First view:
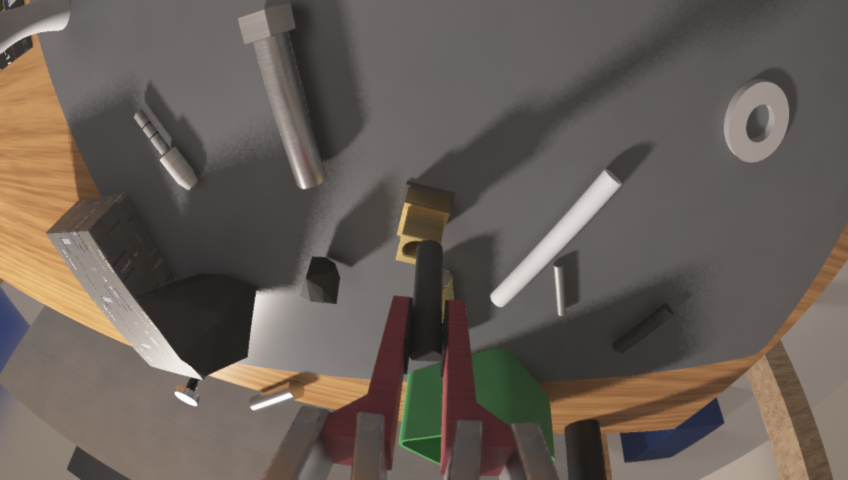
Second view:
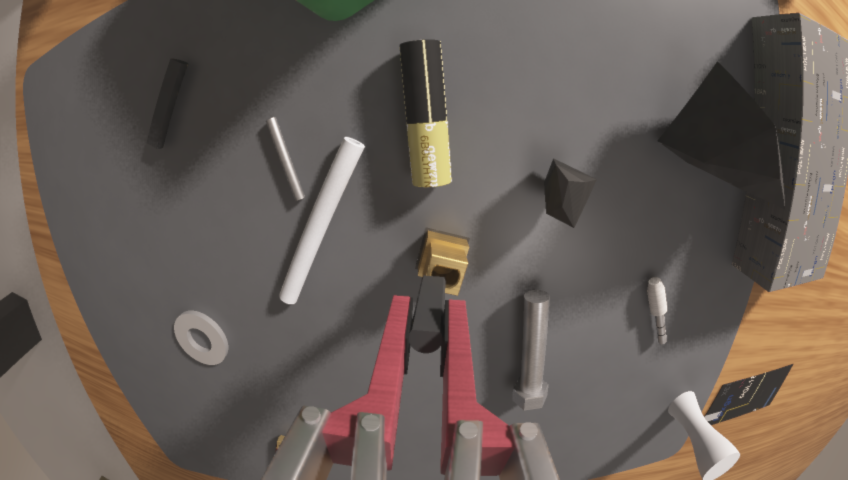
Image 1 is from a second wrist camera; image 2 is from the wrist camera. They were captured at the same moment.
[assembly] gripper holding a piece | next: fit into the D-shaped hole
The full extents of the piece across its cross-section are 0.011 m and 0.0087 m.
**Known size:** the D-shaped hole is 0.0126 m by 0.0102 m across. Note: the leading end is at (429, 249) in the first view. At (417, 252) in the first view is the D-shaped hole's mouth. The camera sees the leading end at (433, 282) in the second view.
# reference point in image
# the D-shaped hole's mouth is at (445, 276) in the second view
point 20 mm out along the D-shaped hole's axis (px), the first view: (411, 288)
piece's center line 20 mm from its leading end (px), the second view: (430, 301)
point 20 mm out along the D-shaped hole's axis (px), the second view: (447, 295)
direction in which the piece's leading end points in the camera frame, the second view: [0.07, -0.26, 0.96]
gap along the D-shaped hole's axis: 0.6 mm
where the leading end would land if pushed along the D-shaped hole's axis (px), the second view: (433, 282)
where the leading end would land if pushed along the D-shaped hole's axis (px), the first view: (429, 248)

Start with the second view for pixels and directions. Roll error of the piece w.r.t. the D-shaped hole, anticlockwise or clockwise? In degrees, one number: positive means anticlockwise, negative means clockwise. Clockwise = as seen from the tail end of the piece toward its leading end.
10.9

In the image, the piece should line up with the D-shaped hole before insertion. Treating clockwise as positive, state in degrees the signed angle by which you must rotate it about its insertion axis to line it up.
+10.9°

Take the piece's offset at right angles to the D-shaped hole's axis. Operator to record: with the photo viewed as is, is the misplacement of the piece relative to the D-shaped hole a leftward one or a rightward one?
Leftward

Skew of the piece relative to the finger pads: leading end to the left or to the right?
right

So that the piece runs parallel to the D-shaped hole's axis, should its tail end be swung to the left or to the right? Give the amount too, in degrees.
3.9 deg right

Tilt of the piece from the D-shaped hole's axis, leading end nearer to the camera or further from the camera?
further

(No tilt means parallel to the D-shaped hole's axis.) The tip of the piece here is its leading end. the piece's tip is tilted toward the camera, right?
no

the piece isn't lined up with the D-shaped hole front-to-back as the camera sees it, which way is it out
back, away from the camera

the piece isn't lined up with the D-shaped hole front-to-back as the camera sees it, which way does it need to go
forward, toward the camera
